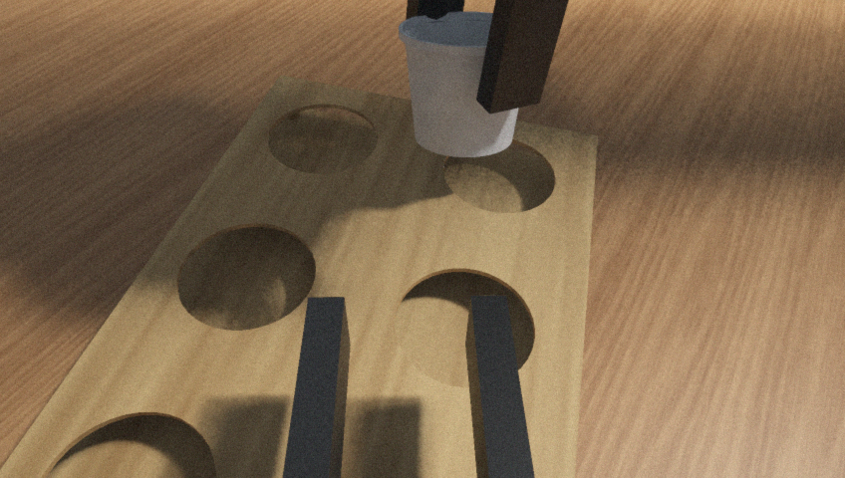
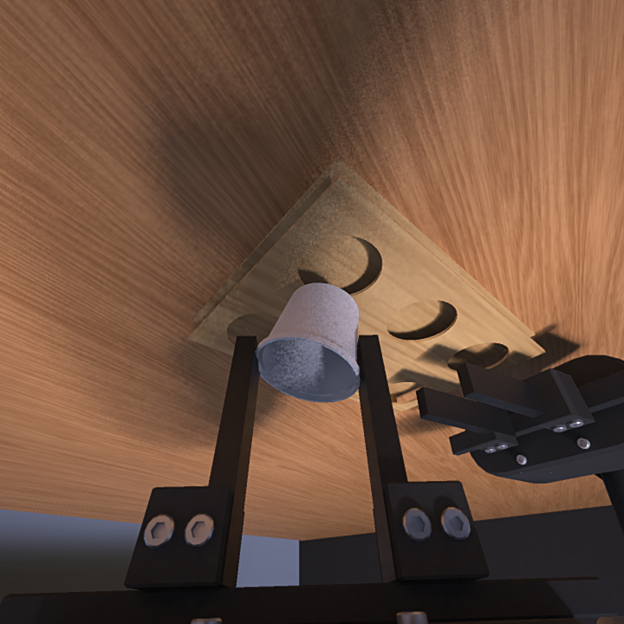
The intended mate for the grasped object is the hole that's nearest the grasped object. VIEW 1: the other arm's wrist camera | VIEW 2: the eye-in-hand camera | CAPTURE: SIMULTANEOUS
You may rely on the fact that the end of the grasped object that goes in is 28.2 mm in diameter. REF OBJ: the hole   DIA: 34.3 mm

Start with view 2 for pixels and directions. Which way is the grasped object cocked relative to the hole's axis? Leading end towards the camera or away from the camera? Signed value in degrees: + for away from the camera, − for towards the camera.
+6
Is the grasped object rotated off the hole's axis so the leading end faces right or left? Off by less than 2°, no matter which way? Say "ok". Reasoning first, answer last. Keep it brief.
Leading end at (323, 309)
30 mm back along its center line: (305, 371)
If it were straight, that would be at (329, 377)
The difference has a component of 22.1 px left
At about 2.93 px/mm, that's 22.1 / 2.93 = 7.5 mm
Its rear end leans asin(7.5 / 30) = 14° that way, so its leading end points right
Final answer: Right
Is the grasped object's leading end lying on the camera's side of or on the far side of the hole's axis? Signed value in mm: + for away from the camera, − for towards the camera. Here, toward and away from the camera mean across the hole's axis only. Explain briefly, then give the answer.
View 2: leading end at (323, 309), hole at (340, 270)
View 1: leading end at (463, 136), hole at (499, 172)
Let g be the gap along the axis, d the offset away from view 2's camera, and s the offset to the right in view 2
s ≈ -8.1 mm
In view 2 it looks 14.8 mm out along the axis: 0.69 g + 0.73 d + 0.03 s = 14.8
In view 1 it looks 8.3 mm out along the axis: 0.75 g - 0.48 d - 0.45 s = 8.3
Solving: g = 12.1 mm, d = 9.2 mm
Final answer: +9.2
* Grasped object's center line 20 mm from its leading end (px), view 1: (466, 68)
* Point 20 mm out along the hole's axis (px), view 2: (345, 307)
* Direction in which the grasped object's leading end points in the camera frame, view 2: [0.22, -0.68, 0.70]
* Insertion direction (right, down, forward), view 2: [-0.04, -0.75, 0.66]
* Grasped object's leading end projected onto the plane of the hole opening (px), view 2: (322, 288)
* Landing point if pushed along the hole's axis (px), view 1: (459, 167)
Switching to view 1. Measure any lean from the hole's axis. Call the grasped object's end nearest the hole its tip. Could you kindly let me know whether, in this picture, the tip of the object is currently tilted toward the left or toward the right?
The tip is tilted toward the right.
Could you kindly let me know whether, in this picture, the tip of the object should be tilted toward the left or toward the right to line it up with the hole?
The tip should be tilted toward the left.
